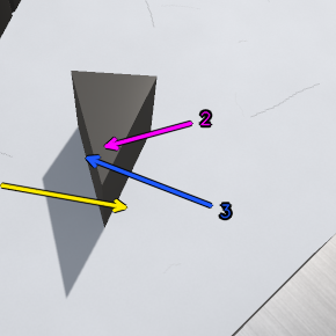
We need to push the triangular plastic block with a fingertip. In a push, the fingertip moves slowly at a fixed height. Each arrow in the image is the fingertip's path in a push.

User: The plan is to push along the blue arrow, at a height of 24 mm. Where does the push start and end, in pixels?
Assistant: From [210, 205] to [88, 158]

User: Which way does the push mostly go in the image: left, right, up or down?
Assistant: left

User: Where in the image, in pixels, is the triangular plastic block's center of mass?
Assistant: [110, 135]

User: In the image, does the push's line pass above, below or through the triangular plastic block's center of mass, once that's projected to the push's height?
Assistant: Below it

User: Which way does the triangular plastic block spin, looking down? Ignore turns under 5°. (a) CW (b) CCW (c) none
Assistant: a
